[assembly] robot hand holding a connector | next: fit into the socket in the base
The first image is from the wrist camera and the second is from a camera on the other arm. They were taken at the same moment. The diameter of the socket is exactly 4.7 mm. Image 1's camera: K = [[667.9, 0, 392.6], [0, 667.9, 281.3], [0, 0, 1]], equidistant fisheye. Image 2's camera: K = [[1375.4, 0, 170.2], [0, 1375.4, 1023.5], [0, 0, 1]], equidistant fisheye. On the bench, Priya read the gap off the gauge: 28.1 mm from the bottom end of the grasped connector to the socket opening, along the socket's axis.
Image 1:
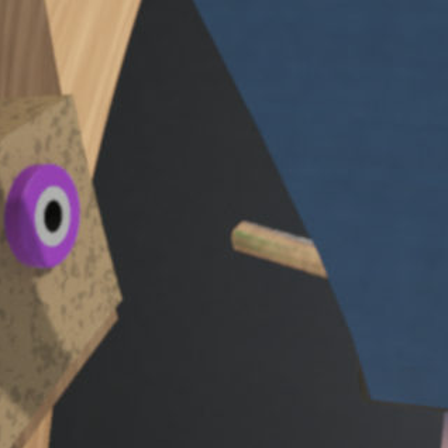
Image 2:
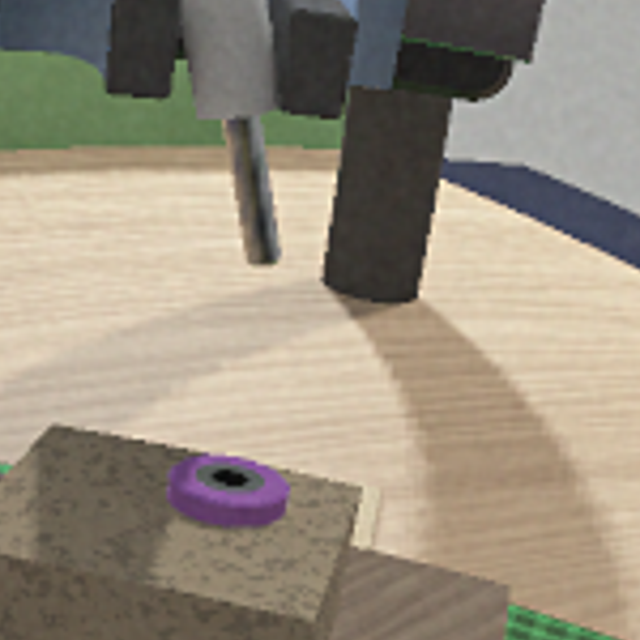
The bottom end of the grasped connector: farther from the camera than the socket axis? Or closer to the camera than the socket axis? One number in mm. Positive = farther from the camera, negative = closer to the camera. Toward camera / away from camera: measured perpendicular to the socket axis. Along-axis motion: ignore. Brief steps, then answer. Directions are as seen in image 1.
Image 1: leading end at (238, 235), socket at (53, 216)
Image 2: leading end at (264, 263), socket at (229, 478)
Let g be the gap along the axis, d the offset away from image 1's camera, and s the offset downward in image 1
s ≈ 1.4 mm
In image 1 it looks 23.4 mm out along the axis: 0.8 g + 0.6 d - 0.01 s = 23.4
In image 2 it looks 24.8 mm out along the axis: 0.91 g - 0.26 d - 0.32 s = 24.8
Solving: g = 28.2 mm, d = 1.5 mm
Final answer: 1.5

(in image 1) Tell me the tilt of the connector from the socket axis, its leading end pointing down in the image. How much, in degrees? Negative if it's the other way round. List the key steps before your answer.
Leading end at (238, 235)
10 mm back along its center line: (306, 255)
If it were straight, that would be at (314, 239)
The difference has a component of 16.6 px down in the image
At about 8.24 px/mm, that's 16.6 / 8.24 = 2.0 mm
Its back end leans asin(2.0 / 10) = 12° that way, so its leading end points up in the image
Final answer: -12

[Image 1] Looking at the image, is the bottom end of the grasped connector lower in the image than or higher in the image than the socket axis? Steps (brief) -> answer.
Leading end at (238, 235), socket at (53, 216)
Gap along the axis ≈ 28.1 mm
Pushed straight in, it lands at (59, 226)
Its miss has a component of 10.1 px down in the image
Scale that way ≈ 7.1 px/mm
Offset = 10.1 / 7.1 = 1.4 mm
Final answer: lower

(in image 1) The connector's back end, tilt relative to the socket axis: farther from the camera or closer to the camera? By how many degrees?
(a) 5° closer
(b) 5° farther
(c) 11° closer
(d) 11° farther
c
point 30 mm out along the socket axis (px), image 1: (248, 224)
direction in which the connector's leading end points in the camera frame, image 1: [-0.91, -0.28, 0.30]
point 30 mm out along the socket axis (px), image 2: (264, 243)
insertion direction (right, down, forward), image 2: [-0.11, 0.67, 0.73]
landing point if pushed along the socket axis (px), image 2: (231, 485)

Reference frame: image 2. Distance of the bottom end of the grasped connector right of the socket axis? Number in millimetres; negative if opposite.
0.4
